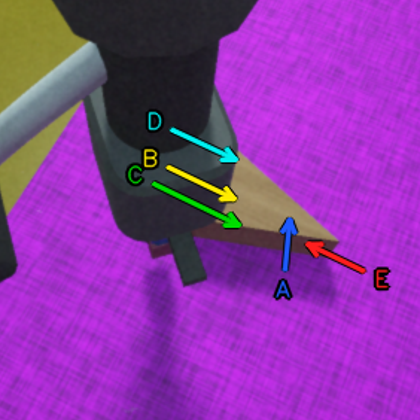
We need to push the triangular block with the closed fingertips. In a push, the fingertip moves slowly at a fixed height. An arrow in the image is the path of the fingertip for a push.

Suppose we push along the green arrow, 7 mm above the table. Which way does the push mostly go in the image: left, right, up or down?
right

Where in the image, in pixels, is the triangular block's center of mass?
[246, 208]

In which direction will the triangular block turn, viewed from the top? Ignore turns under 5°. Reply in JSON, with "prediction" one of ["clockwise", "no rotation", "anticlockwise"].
{"prediction": "anticlockwise"}
